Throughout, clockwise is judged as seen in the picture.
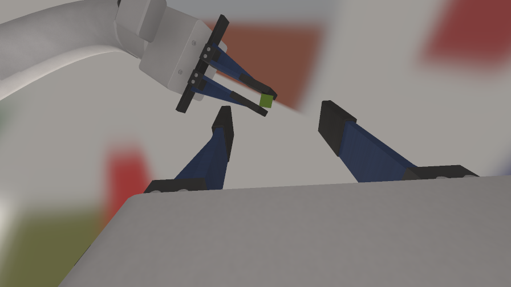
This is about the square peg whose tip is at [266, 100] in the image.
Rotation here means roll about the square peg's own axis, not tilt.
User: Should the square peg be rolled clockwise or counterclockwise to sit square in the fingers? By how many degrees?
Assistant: Clockwise, 19°
